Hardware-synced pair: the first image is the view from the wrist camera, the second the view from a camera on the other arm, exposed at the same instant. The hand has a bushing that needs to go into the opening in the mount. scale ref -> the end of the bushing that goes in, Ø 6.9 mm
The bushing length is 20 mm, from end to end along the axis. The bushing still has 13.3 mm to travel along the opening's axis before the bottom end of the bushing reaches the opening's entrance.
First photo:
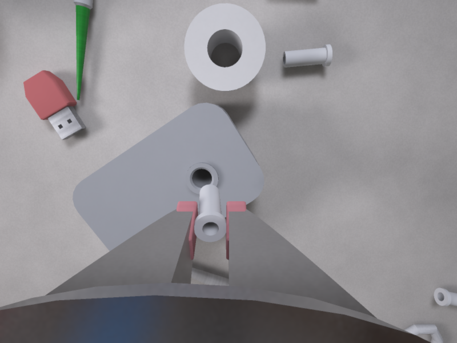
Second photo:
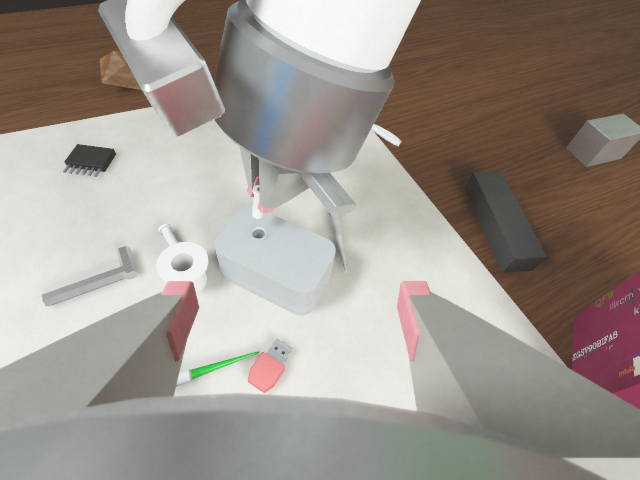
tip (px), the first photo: x=209, y=193
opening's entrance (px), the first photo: x=201, y=179
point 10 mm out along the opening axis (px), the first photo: x=199, y=186
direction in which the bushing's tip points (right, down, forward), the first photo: [-0.08, -0.42, 0.90]
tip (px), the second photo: x=257, y=214
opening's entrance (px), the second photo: x=258, y=232
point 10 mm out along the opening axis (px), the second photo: x=257, y=223
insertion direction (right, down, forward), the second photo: [-0.08, 0.59, 0.80]
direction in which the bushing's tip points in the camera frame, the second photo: [-0.22, 0.71, 0.67]
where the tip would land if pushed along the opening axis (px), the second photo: x=258, y=227
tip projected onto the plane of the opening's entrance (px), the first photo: x=211, y=183

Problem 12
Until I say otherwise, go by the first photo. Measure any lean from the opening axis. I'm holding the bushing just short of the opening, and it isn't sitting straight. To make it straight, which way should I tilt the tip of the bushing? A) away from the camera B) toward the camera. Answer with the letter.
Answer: A

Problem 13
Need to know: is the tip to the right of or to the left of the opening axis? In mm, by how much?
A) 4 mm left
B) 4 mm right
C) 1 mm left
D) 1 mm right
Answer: B

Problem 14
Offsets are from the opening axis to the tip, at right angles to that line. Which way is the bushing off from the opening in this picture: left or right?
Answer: right

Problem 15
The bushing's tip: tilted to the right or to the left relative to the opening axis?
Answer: left

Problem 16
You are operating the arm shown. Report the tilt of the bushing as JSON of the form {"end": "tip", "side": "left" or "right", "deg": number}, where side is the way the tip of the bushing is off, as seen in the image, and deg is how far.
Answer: {"end": "tip", "side": "left", "deg": 8}

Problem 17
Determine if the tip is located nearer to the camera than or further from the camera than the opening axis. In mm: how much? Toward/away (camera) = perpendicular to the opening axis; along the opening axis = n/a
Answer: 0 mm

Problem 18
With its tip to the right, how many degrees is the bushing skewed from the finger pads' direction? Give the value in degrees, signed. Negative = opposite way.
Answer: -4

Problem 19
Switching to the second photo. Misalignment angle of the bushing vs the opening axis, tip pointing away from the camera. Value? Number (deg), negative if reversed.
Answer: -9

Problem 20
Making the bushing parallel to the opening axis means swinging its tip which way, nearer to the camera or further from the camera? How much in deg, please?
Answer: 9 degrees further

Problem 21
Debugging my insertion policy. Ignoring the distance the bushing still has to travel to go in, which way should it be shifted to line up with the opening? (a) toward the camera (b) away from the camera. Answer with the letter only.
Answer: a

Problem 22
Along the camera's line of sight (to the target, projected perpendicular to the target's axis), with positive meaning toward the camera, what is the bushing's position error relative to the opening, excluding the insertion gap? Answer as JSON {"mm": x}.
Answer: {"mm": -4}
